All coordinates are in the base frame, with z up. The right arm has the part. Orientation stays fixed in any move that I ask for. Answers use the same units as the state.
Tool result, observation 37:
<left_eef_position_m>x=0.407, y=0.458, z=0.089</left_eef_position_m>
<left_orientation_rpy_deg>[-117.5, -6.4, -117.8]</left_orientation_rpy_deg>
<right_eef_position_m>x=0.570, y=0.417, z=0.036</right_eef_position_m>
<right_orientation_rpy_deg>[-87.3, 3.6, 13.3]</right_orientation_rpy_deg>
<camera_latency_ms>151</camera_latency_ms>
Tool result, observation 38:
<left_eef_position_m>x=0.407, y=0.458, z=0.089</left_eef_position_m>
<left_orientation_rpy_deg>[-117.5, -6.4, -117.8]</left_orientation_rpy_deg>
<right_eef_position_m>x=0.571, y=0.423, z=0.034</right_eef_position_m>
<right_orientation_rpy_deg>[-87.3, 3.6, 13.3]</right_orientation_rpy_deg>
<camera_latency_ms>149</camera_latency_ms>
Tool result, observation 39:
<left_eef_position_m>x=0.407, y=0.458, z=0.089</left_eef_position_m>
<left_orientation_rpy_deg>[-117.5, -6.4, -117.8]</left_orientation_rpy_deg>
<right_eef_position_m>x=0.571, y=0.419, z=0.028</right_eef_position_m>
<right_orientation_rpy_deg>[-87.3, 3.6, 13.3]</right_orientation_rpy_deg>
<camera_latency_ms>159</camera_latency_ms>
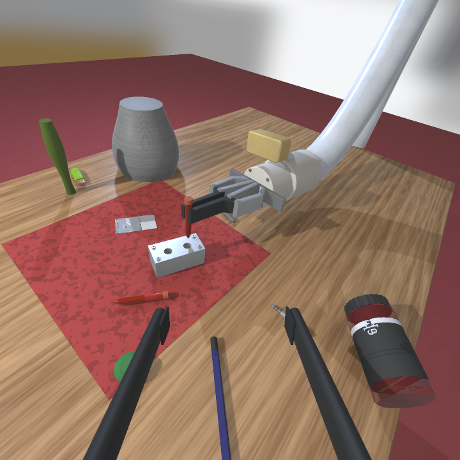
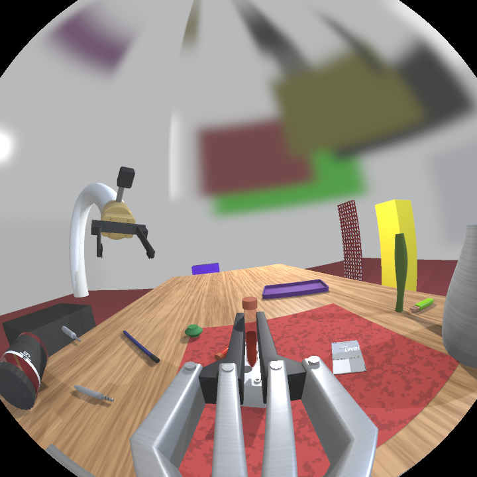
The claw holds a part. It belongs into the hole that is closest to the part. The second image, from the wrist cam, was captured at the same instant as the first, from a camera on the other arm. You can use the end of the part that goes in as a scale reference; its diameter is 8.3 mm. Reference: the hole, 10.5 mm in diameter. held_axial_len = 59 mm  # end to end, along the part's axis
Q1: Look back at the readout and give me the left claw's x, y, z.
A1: x=0.407, y=0.458, z=0.089

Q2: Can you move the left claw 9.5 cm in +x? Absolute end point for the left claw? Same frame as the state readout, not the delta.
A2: x=0.502, y=0.458, z=0.089
